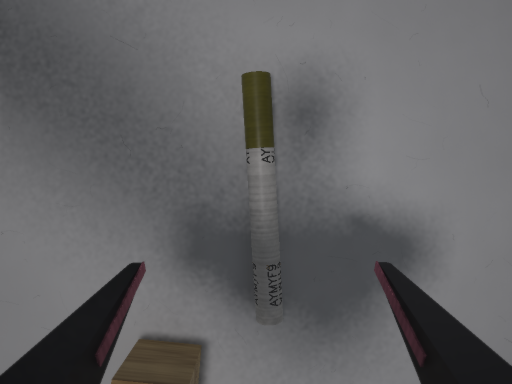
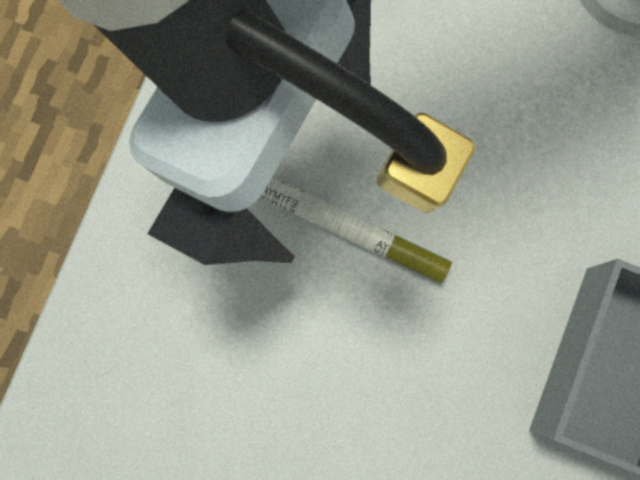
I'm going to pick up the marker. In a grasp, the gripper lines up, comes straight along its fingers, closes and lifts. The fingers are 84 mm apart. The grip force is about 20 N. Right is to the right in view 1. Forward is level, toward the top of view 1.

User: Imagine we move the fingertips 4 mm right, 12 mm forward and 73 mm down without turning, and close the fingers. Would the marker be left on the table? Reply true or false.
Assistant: false

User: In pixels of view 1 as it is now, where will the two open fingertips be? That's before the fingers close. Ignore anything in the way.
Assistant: [193, 206] and [338, 205]

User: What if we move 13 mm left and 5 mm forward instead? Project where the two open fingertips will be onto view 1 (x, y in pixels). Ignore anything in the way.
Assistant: [109, 253] and [339, 252]

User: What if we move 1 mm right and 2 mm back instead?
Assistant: [147, 270] and [377, 270]

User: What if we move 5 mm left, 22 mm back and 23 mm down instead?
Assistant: [154, 298] and [344, 297]

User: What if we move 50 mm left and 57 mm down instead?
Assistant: [88, 232] and [244, 232]

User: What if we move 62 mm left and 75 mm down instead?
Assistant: [83, 226] and [225, 225]

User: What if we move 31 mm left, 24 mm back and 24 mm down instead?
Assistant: [95, 300] and [283, 300]
